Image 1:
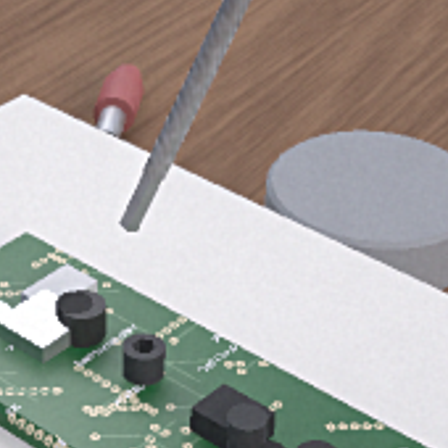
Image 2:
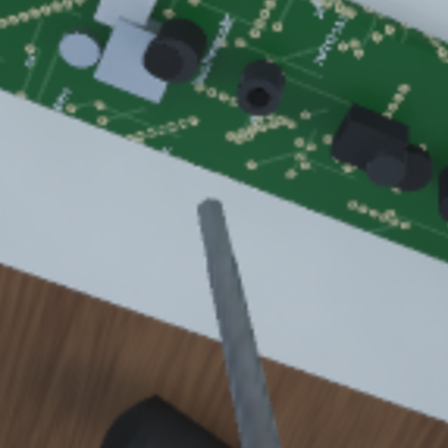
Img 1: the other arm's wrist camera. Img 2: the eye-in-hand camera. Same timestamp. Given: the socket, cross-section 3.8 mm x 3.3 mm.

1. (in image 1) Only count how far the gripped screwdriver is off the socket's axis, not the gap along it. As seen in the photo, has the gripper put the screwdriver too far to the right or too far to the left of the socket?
It has put it too far to the left.
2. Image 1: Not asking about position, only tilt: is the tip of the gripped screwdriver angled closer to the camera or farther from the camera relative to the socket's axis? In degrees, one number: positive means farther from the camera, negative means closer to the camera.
4
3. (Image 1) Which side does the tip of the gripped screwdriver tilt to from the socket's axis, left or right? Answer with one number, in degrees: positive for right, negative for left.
-20
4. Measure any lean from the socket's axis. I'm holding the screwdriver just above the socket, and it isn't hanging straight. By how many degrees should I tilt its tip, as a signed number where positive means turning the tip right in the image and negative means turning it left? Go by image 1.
20°
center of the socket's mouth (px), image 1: (144, 346)
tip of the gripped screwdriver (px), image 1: (129, 226)
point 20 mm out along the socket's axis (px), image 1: (146, 236)
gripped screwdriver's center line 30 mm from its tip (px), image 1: (207, 61)
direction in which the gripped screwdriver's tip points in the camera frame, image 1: [-0.32, 0.74, 0.59]
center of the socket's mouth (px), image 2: (258, 97)
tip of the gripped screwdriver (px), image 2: (209, 207)
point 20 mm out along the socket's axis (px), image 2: (231, 193)
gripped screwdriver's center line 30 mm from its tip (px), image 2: (254, 414)
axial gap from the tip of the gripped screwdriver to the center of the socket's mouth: 21.8 mm
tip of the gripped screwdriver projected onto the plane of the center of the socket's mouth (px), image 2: (241, 101)
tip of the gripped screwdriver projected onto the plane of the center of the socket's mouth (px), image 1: (127, 346)
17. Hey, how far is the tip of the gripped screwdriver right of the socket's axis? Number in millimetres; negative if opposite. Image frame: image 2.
-2.1
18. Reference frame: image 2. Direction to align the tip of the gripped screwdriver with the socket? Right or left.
right
